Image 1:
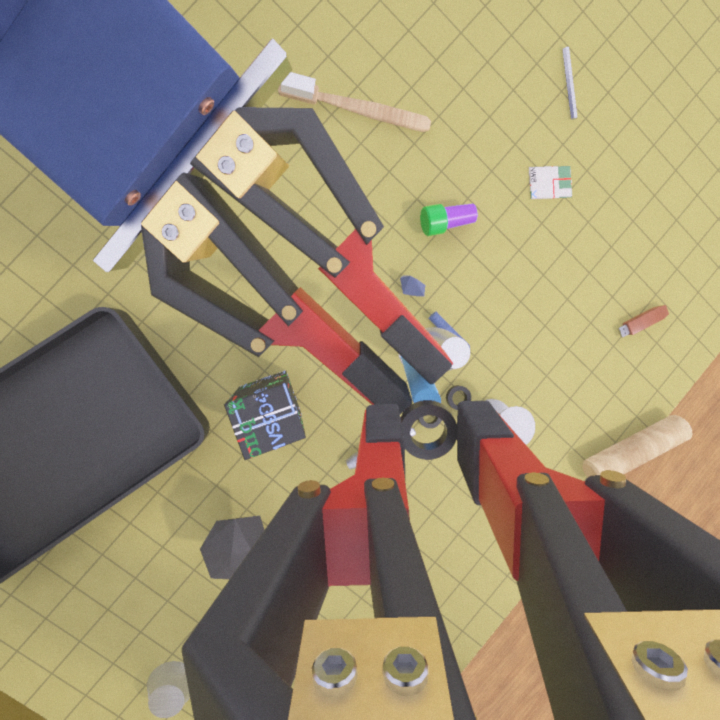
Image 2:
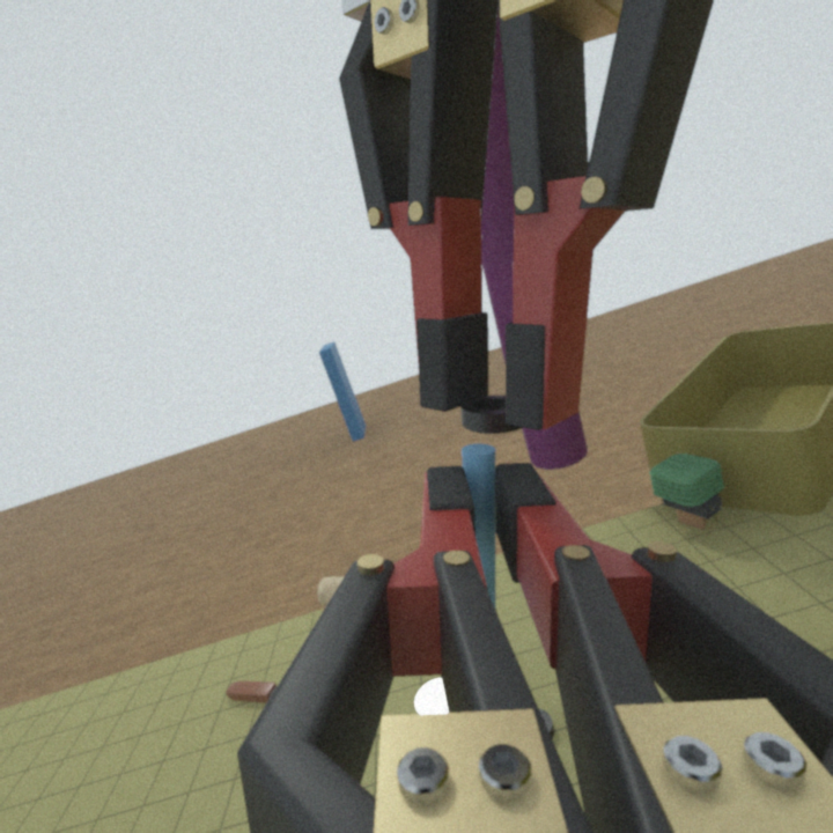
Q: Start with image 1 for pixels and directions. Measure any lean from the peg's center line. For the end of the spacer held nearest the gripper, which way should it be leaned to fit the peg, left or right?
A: left
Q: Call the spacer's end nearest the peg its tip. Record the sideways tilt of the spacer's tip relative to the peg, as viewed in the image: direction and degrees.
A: Left, 2°
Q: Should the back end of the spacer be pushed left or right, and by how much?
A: Left, 2°
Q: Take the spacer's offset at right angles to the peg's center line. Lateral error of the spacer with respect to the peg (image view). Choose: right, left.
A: Left
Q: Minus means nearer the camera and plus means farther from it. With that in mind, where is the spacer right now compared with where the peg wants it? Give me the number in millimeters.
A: +5.6 mm
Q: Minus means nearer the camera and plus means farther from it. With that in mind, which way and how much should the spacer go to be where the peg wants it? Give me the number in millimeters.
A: -5.6 mm
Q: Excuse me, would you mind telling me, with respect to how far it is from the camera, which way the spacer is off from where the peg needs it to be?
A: Too far from the camera
